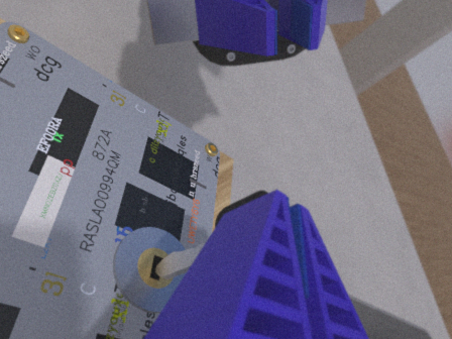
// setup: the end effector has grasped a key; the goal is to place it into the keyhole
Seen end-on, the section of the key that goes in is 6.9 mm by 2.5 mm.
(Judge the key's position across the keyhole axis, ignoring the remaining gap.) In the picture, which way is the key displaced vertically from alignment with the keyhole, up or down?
Down
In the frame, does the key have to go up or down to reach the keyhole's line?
It has to go up in the frame.
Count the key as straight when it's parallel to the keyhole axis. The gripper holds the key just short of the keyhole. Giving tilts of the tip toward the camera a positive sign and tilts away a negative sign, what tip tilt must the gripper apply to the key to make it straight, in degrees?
-4°
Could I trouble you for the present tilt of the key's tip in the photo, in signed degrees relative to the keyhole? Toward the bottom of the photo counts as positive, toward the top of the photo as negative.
-4°
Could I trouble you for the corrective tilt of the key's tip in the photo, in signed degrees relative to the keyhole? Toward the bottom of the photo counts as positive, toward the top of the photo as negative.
+4°
